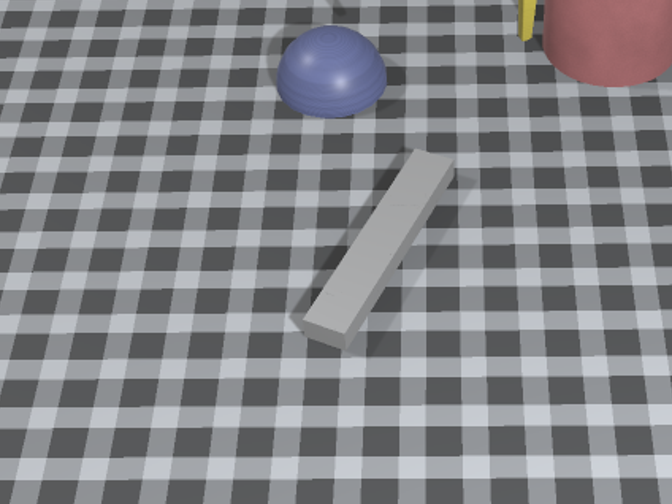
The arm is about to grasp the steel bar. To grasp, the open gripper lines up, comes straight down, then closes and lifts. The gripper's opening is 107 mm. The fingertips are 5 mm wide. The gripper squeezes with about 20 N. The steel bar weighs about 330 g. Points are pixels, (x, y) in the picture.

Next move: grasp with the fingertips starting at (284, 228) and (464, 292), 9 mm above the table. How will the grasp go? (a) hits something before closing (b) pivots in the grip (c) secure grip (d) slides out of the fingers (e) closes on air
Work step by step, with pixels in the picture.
Way in: clear.
The fingers overlap it by 4 mm from their tips.
Width at the pads: 23 mm
Once gripped, the pads press on it head-on.
Weight: about 330 g
Center of mass: (382, 244), 15 mm horizontally from the middle of where it's gripped
The pads can hold that.
Answer: c
